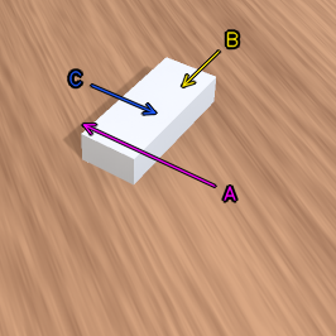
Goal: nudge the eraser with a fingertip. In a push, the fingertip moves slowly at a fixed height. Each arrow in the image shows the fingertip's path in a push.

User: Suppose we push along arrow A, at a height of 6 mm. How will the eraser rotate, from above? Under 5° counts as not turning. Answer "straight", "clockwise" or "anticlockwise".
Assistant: clockwise
